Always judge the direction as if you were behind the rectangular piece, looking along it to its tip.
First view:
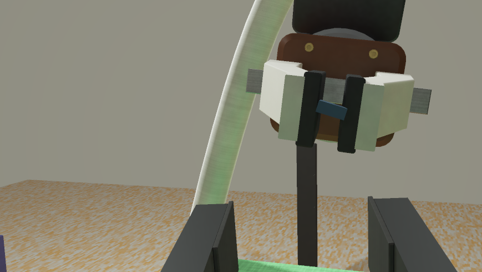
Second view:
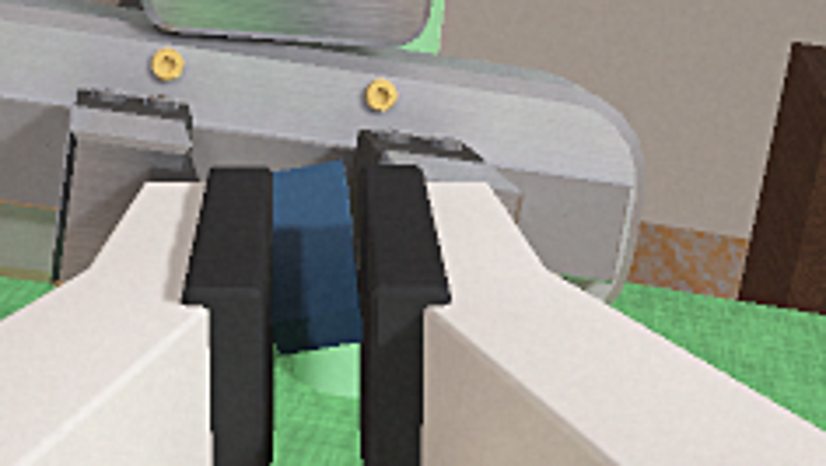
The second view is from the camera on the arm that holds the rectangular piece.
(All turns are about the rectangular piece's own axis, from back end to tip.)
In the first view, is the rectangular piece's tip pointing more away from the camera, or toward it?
toward
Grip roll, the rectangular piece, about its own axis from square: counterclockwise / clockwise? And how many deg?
10° counterclockwise
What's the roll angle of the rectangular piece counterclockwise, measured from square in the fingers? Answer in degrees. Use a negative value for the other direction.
10
